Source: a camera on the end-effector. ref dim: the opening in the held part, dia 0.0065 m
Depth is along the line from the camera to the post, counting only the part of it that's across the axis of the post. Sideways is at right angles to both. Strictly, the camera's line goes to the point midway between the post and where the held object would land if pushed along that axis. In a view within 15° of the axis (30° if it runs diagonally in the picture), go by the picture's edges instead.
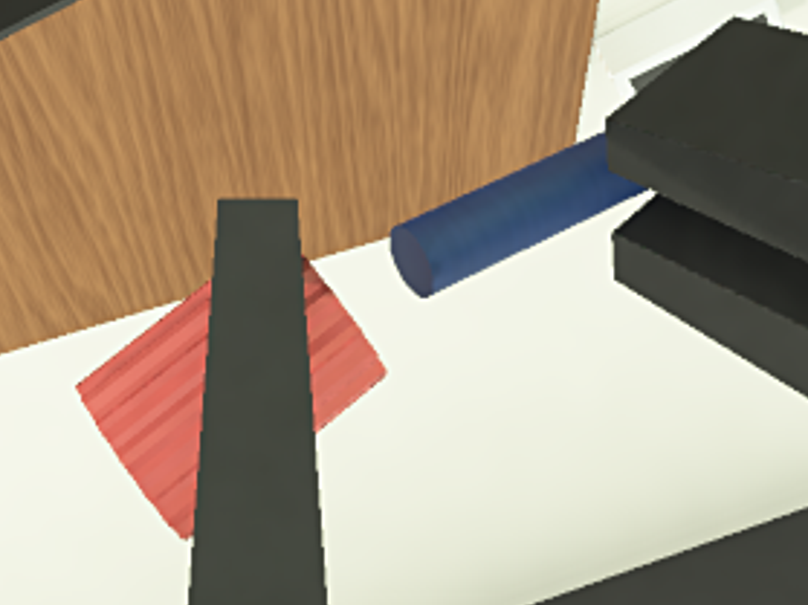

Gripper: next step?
Swing the held part's tail end 13° up in the image and 17° closer to the camera, pivoting on its leading end. Then guide it straight on.
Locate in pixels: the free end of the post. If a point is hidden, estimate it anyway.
x=410, y=262
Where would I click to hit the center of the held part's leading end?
x=330, y=300
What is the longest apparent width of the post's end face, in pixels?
78
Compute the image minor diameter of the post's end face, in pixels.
32
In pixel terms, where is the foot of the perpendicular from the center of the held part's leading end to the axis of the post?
x=330, y=299
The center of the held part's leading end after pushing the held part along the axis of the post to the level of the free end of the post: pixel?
x=410, y=262
